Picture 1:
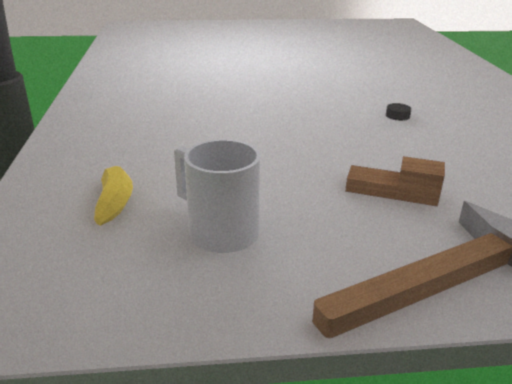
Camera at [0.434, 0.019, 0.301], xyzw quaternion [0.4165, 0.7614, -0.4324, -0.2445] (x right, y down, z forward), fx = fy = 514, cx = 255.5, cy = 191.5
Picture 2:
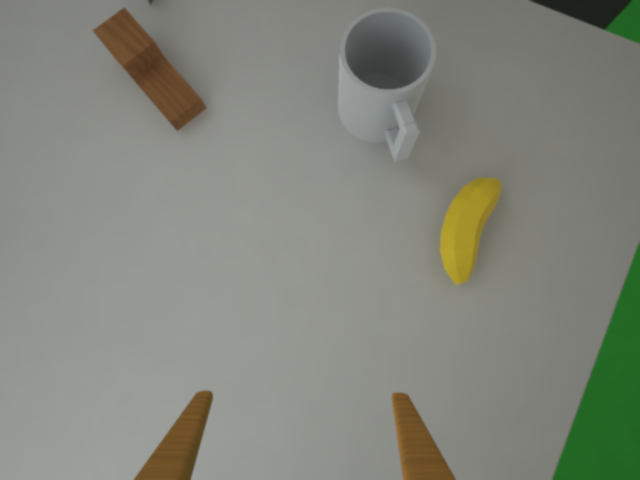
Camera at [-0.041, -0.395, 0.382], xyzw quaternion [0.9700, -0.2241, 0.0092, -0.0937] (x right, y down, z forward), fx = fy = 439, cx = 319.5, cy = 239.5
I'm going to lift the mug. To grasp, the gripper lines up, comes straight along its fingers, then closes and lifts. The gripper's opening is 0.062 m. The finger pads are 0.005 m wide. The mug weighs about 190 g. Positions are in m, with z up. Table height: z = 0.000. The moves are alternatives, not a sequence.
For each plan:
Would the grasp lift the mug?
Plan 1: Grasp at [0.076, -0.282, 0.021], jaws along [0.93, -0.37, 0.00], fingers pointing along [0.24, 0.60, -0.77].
Yes
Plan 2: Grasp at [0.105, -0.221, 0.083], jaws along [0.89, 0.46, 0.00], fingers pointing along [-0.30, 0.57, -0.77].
Yes
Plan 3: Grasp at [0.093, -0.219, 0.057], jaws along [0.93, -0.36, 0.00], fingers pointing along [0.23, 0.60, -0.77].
No
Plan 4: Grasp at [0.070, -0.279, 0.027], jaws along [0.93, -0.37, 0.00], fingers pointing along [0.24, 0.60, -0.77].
Yes
